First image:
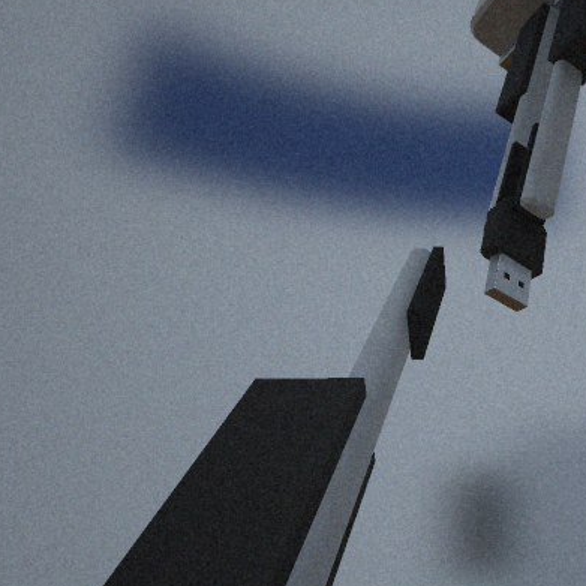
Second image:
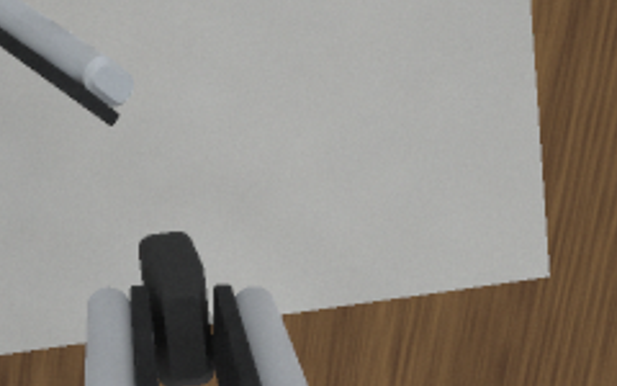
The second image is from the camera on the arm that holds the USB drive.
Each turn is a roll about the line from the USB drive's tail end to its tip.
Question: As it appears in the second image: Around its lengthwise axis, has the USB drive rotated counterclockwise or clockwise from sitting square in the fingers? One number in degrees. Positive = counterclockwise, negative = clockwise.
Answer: 7
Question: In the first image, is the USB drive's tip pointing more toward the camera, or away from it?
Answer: Toward
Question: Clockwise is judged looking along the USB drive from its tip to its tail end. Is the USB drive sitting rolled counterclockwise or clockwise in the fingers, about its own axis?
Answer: Clockwise
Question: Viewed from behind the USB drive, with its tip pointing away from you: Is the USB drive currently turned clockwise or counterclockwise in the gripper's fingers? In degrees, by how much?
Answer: 7° counterclockwise
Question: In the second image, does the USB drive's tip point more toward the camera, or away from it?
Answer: Away
